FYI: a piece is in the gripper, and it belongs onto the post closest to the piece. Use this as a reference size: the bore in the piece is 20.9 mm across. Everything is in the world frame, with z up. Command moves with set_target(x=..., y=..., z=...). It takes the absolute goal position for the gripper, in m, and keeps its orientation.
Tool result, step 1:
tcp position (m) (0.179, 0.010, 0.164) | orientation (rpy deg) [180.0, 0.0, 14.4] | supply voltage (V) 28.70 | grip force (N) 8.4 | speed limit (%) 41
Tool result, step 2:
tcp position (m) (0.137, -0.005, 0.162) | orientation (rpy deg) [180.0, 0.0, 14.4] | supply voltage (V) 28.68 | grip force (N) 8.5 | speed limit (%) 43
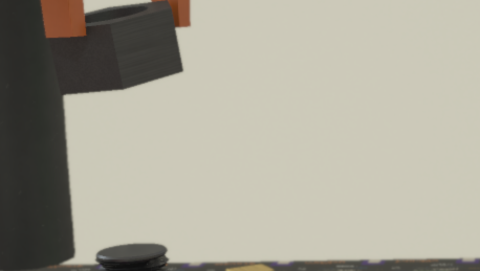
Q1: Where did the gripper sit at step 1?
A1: (0.179, 0.010, 0.164)
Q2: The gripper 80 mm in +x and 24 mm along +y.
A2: set_target(x=0.217, y=0.019, z=0.162)
